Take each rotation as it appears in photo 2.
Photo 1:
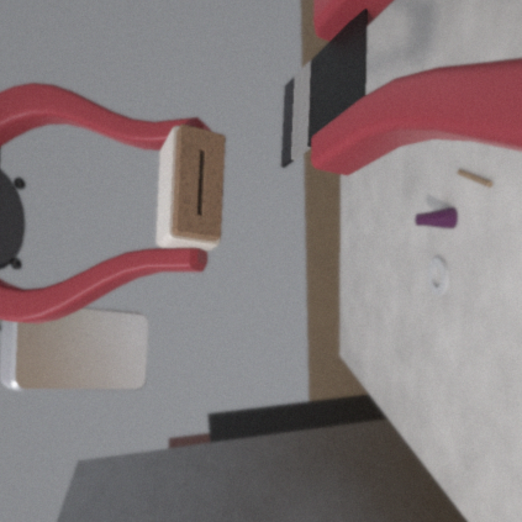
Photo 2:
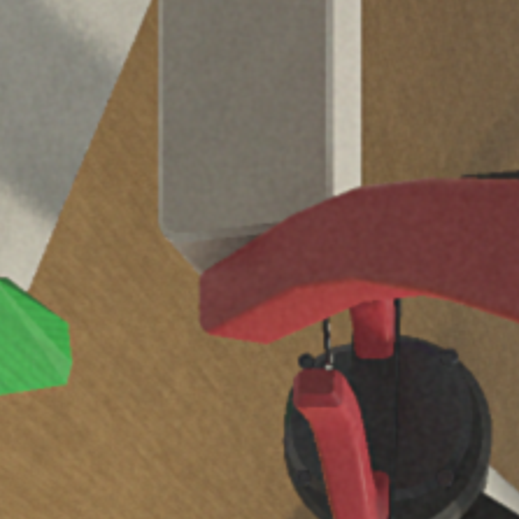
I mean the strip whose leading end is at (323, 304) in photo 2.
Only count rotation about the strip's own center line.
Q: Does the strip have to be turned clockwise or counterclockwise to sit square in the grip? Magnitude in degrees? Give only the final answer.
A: clockwise, 6°
